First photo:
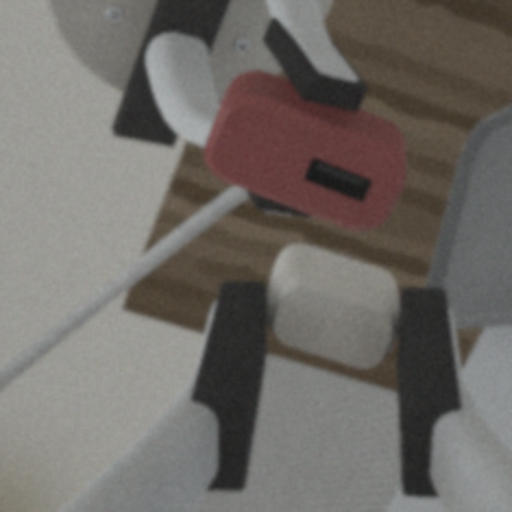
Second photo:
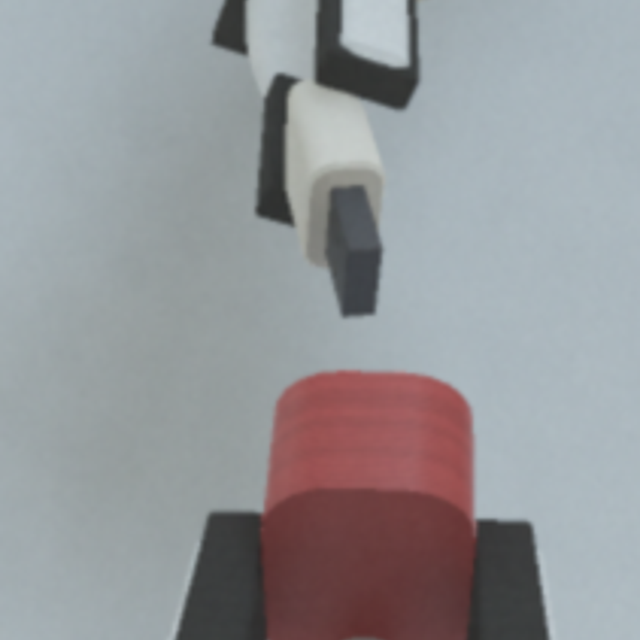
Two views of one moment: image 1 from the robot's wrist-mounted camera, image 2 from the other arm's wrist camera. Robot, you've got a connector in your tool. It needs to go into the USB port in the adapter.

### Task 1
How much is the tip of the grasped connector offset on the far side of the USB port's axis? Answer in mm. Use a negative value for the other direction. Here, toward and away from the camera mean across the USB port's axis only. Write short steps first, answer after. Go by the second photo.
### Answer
The second photo: tip at (362, 284), USB port at (371, 531)
The first photo: tip at (333, 265), USB port at (338, 180)
Let g be the gap along the axis, d the offset away from the second photo's camera, and s the offset to the right in the second photo
s ≈ -2.4 mm
In the second photo it looks 30.3 mm out along the axis: 0.79 g - 0.62 d - 0.01 s = 30.3
In the first photo it looks 0.6 mm across the axis (right is positive): 0.96 d - 0.27 s = 0.6
Solving: g = 38.3 mm, d = -0.1 mm
Answer: -0.1
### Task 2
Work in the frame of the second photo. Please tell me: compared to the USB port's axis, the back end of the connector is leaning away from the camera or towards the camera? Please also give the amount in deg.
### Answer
3 degrees towards
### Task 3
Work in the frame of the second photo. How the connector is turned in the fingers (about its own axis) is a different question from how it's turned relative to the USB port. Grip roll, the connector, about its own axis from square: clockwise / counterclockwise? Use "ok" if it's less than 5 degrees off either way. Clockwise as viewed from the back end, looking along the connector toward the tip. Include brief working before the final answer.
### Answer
Across its tip, its midline runs from (344, 286) to (379, 283)
Square in the fingers, that would run from (345, 282) to (378, 286)
So it's rolled about 17° clockwise
Answer: Clockwise
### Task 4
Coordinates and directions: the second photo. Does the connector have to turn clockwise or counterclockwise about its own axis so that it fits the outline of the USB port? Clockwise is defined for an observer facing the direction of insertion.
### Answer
Clockwise
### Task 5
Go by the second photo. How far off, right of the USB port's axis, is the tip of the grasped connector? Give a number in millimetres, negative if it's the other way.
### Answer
-2.4
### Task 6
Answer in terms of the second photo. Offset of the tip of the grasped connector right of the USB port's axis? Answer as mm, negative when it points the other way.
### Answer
-2.4
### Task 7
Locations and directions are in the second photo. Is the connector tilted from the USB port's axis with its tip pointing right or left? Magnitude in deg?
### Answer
14 degrees right
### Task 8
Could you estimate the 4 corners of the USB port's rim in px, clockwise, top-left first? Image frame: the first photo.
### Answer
(312, 156), (373, 180), (363, 203), (302, 179)
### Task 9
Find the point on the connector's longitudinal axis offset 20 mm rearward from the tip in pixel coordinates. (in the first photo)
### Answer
(333, 302)
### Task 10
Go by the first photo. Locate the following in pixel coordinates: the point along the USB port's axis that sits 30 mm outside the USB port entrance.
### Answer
(330, 253)
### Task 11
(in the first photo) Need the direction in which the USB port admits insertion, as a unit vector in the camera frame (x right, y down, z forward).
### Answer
[0.01, -0.36, 0.93]
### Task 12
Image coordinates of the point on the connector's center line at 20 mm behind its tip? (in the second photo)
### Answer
(332, 178)
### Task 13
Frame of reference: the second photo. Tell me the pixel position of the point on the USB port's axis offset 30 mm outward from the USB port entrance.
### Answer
(379, 333)
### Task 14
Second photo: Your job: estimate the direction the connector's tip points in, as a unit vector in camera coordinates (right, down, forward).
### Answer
[0.22, 0.72, -0.66]
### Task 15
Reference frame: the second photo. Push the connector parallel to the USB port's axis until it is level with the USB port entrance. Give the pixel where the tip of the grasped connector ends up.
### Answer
(348, 529)
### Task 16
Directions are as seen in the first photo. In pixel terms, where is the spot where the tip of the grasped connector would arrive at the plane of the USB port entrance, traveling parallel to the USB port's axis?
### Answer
(342, 169)
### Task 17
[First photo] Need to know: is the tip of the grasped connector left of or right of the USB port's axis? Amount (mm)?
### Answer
0.6 mm right
